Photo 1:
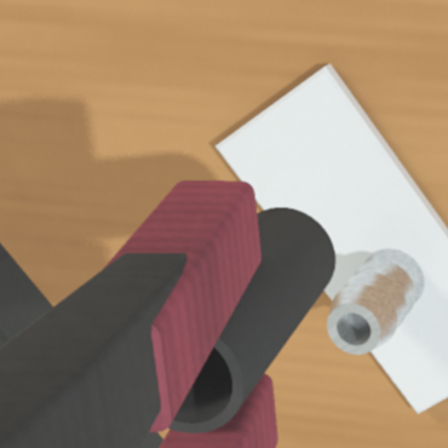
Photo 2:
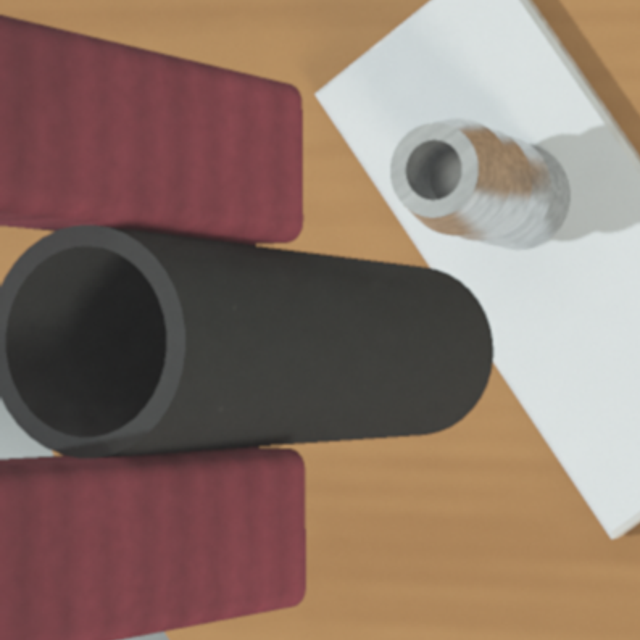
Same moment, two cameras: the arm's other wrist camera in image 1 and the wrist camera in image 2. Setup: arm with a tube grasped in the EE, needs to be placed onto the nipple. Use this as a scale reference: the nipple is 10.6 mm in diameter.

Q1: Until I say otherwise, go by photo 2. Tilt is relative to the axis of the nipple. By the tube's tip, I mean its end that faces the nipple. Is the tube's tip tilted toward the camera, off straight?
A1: Yes.
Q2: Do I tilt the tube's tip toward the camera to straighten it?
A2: No.
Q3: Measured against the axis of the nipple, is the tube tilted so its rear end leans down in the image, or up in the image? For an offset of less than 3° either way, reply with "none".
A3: none
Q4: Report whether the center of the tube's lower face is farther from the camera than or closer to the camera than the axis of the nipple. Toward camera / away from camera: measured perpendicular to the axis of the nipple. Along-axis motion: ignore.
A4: closer
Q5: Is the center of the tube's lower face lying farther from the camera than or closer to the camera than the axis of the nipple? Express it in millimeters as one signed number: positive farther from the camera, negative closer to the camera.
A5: -7.3
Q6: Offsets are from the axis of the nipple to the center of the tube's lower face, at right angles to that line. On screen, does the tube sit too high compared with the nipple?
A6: No
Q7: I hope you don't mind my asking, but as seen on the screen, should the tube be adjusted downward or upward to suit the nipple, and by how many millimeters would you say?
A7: Upward, 15.0 mm
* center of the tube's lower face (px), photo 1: (287, 253)
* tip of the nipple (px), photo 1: (353, 329)
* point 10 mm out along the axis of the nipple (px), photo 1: (331, 358)
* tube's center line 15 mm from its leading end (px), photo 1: (251, 296)
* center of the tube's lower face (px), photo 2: (418, 351)
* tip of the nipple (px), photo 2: (433, 170)
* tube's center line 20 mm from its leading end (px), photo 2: (270, 346)
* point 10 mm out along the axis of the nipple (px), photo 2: (381, 153)
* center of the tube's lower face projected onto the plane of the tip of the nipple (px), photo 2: (479, 354)
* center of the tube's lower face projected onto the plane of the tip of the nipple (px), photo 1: (318, 223)
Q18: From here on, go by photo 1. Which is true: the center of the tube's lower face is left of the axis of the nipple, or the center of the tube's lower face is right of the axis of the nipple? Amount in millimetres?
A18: 4.2 mm left
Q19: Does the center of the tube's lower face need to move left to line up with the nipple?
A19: no
